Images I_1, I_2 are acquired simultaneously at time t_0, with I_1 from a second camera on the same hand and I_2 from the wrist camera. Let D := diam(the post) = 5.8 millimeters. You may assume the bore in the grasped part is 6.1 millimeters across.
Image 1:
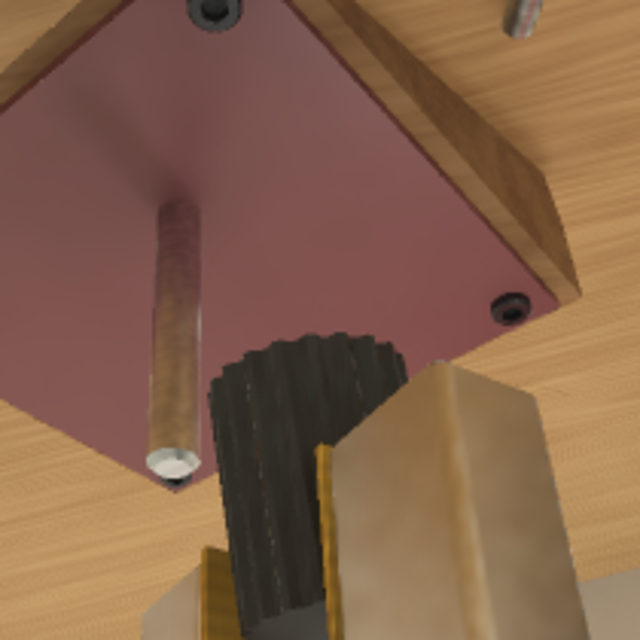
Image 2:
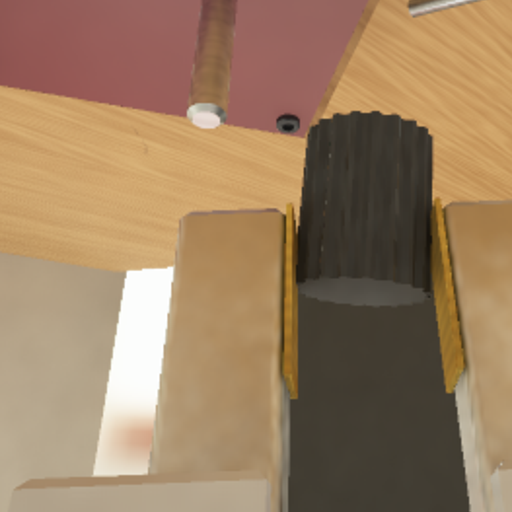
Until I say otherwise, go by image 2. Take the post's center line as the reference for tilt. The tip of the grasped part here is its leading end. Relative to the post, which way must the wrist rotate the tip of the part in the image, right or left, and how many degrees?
Left, 5 degrees
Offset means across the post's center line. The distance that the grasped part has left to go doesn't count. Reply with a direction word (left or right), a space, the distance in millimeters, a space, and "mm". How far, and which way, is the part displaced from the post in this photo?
right 23.9 mm
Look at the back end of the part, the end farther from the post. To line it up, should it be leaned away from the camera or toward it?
Toward it
